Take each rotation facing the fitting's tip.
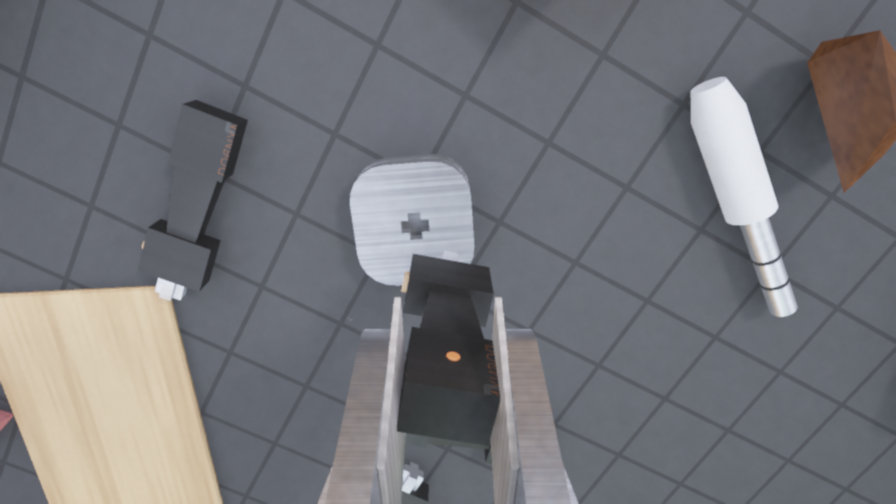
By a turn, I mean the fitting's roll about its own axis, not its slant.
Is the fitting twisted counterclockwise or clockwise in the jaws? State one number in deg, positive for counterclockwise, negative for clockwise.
11

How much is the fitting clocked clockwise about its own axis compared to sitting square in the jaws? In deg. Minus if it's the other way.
-11
